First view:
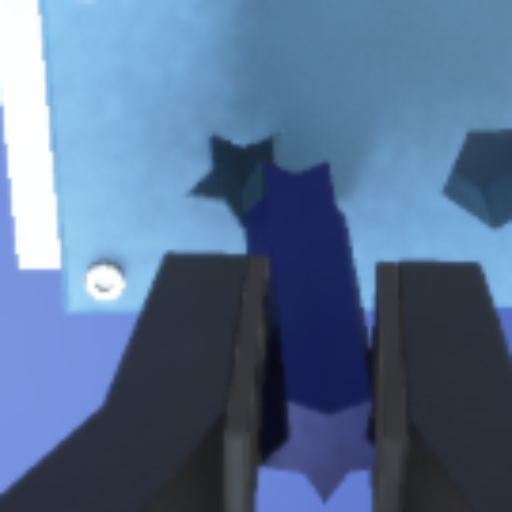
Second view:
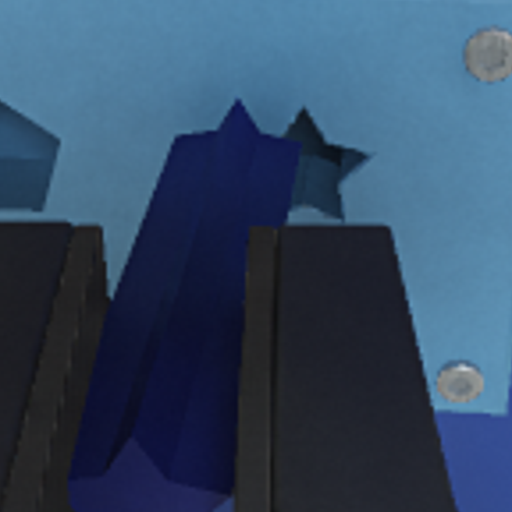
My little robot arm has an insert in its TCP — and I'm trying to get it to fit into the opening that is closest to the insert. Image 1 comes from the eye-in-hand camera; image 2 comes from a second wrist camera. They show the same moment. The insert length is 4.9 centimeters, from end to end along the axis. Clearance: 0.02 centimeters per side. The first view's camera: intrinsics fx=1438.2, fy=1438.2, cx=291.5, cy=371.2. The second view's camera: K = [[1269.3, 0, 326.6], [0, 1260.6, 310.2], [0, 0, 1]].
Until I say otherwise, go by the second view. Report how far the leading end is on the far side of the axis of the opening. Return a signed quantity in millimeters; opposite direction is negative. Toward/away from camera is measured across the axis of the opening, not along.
-0.9
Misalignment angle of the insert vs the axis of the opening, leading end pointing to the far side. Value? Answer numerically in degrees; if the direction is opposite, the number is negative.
0
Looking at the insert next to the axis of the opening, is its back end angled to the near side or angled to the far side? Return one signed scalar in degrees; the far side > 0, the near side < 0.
0
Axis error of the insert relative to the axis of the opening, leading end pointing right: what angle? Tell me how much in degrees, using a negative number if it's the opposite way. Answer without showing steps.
0
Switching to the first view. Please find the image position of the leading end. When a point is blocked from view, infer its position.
(295, 200)
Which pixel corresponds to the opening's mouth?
(244, 178)
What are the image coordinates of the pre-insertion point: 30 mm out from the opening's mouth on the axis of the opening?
(250, 308)
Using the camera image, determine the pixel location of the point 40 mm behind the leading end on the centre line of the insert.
(320, 390)
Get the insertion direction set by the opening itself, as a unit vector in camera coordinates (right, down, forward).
[-0.05, -0.55, 0.84]
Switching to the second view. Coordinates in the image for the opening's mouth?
(302, 171)
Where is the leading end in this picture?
(239, 157)
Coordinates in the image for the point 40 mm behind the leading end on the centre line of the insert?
(163, 421)
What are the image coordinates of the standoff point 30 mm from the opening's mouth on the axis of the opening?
(271, 352)
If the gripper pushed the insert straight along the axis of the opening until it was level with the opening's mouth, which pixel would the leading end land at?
(241, 149)
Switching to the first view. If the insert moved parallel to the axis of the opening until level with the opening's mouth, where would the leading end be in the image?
(294, 194)
